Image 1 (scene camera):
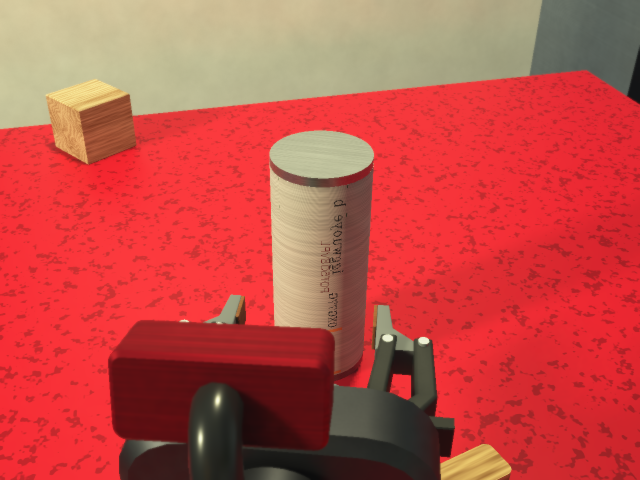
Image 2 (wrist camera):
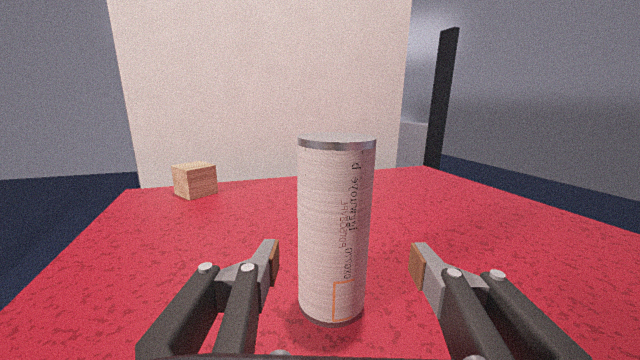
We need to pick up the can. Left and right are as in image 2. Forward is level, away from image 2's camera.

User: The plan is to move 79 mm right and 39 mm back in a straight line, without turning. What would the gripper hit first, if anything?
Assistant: Nothing
